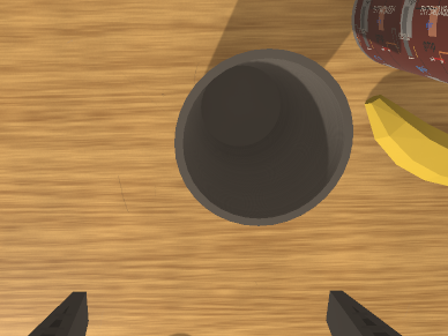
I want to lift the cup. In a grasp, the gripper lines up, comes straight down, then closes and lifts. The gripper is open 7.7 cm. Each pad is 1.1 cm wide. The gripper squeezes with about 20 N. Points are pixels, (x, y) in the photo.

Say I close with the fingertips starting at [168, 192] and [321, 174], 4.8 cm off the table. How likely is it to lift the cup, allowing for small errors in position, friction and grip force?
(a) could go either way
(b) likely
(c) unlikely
a
